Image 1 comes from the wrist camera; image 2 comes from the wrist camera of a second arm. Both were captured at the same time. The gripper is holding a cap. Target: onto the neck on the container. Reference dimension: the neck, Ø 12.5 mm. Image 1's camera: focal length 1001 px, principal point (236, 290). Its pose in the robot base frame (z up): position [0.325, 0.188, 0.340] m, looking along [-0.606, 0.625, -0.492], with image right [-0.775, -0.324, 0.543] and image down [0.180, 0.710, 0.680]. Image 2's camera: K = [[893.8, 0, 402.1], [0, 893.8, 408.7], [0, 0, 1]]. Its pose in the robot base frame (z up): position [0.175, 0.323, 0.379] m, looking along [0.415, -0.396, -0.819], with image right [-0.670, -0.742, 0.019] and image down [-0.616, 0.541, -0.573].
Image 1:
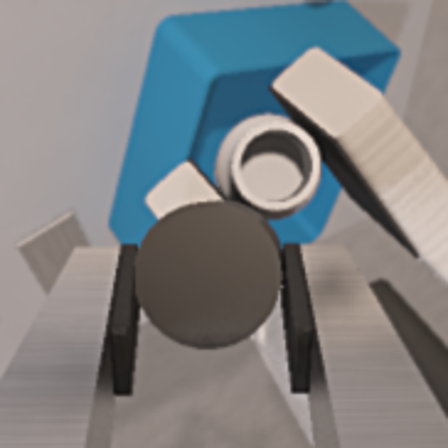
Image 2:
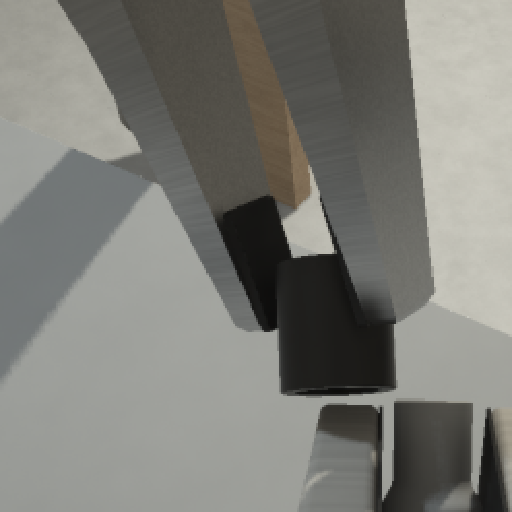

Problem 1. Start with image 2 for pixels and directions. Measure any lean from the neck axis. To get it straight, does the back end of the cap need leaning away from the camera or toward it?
Toward the camera
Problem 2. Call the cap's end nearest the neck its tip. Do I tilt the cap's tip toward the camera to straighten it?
No.
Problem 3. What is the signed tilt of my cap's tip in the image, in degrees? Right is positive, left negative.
3.9°
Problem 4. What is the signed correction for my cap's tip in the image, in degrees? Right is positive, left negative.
-3.9°
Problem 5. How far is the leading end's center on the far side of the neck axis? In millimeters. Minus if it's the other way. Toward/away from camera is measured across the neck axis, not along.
-5.3
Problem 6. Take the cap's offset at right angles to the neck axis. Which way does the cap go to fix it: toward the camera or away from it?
Away from the camera, 5.3 mm.
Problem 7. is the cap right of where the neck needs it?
no
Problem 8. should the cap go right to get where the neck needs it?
yes
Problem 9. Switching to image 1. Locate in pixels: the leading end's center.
(220, 264)
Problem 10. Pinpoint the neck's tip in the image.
(276, 165)
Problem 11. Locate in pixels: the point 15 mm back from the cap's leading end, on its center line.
(210, 273)
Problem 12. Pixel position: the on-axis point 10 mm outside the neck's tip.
(281, 164)
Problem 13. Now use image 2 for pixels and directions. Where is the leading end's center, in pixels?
(338, 391)
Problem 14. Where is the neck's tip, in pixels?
(433, 400)
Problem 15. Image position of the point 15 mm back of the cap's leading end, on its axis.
(334, 295)
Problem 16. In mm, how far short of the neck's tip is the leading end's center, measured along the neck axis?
1.0 mm
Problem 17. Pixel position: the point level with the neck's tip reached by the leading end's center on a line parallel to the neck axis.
(338, 398)
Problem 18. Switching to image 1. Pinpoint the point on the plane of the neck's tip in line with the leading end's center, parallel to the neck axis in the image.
(220, 263)
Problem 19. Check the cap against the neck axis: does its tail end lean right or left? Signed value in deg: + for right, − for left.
-5.4
